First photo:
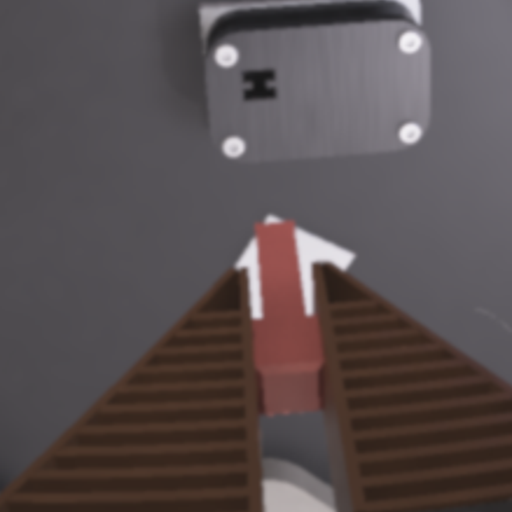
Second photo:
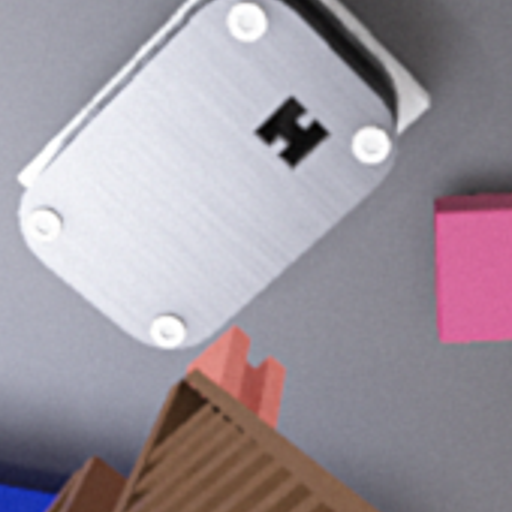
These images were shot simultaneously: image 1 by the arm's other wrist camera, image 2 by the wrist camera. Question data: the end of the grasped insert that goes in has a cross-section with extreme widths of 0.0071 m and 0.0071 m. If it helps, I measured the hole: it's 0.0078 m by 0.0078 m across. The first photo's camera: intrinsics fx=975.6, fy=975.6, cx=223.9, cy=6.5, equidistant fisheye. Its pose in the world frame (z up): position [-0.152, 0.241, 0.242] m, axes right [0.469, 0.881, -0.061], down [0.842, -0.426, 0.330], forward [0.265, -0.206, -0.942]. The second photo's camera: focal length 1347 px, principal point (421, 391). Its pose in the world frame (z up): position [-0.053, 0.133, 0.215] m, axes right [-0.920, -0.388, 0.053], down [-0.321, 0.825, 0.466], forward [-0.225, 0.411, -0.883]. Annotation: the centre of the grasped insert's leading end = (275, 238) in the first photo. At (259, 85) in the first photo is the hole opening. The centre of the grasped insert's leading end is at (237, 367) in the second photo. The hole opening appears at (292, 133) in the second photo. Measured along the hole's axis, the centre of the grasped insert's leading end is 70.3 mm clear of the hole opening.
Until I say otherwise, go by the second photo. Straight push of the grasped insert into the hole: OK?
Yes. It's lined up and straight, so slide it straight in.
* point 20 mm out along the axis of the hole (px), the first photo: (263, 120)
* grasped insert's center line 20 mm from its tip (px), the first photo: (282, 302)
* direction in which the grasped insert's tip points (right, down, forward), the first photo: [-0.01, -0.32, 0.95]
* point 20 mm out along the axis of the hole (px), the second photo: (280, 184)
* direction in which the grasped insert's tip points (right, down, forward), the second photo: [0.00, -0.51, 0.86]
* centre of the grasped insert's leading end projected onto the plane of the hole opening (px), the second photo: (292, 132)
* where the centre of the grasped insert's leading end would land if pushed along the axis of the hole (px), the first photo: (258, 85)

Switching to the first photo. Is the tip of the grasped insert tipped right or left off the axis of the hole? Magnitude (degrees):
0°
